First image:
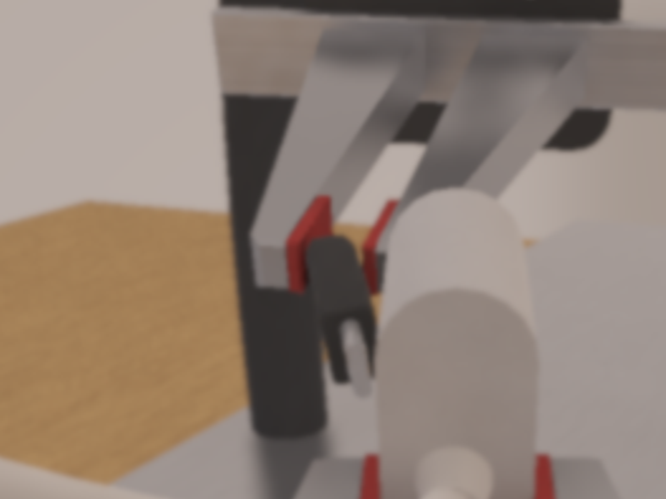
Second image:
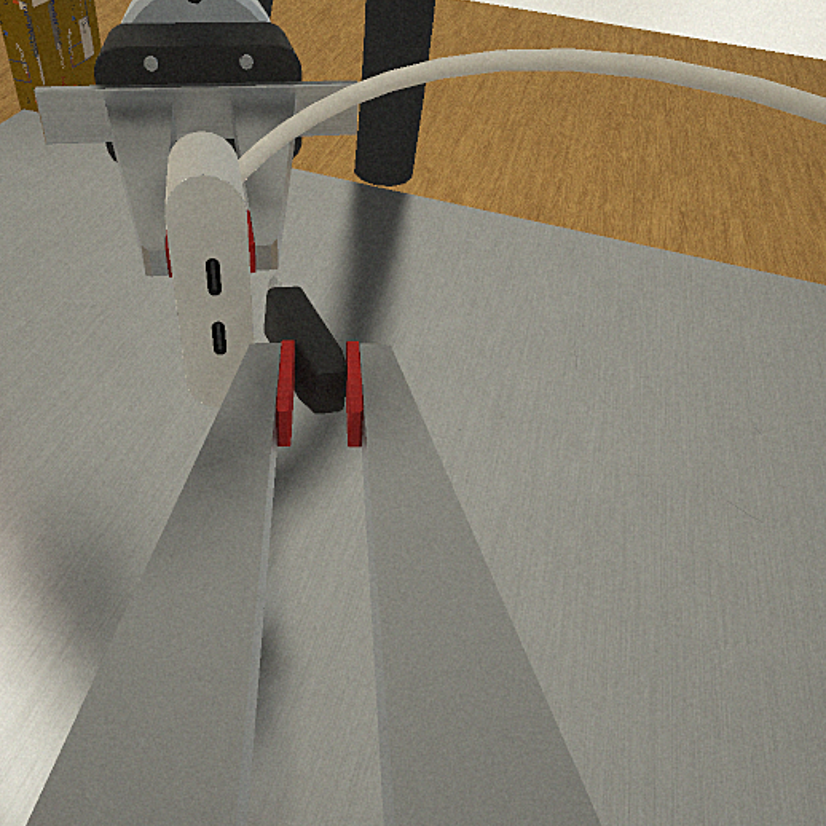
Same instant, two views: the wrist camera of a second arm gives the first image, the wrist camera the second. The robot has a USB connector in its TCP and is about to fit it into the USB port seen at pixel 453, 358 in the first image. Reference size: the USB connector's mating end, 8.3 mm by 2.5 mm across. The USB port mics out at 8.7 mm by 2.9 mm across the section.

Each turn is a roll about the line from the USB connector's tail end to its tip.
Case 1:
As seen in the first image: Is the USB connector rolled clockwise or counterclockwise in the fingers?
Counterclockwise

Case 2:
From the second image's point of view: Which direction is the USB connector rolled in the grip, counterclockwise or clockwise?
Clockwise

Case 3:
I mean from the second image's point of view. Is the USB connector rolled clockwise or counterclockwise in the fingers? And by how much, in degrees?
Clockwise, 6.7°
